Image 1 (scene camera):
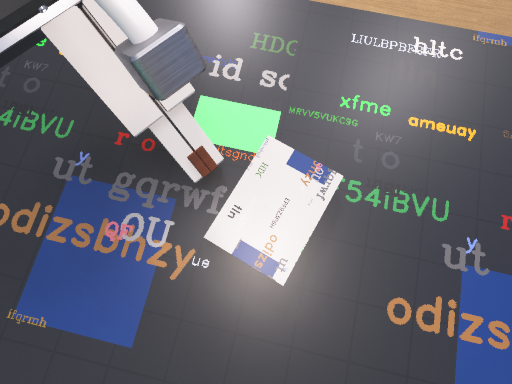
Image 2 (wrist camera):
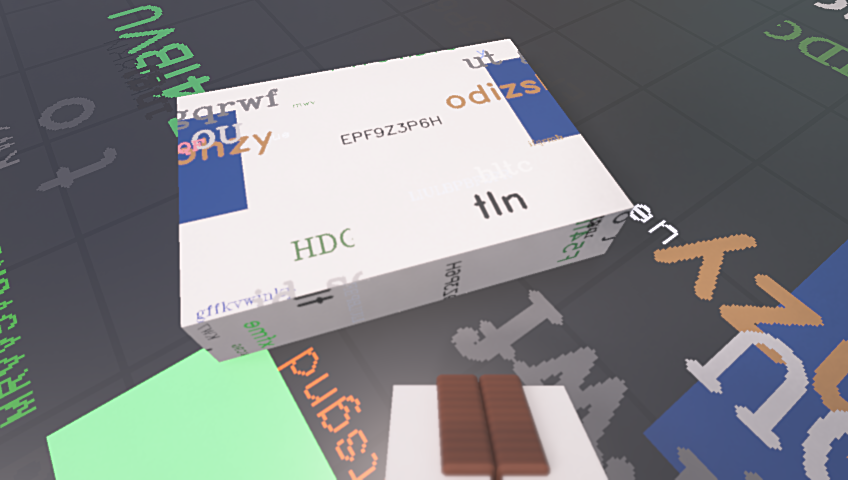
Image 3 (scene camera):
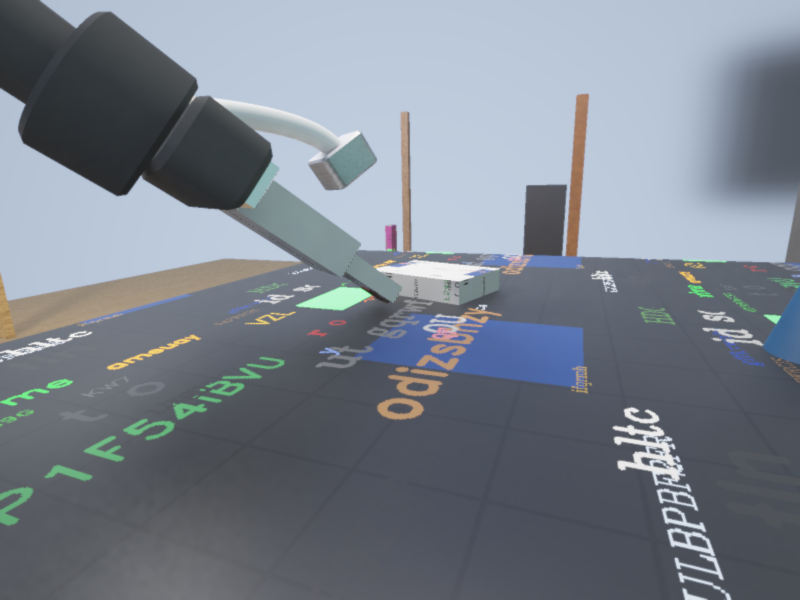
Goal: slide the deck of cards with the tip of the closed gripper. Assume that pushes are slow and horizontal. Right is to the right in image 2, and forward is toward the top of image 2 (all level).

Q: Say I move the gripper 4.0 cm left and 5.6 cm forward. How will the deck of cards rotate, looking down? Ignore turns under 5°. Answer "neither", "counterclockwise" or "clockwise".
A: clockwise

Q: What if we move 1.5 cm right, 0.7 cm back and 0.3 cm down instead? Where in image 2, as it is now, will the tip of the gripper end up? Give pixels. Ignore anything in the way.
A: (567, 459)

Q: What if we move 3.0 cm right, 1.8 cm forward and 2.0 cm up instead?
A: (673, 261)
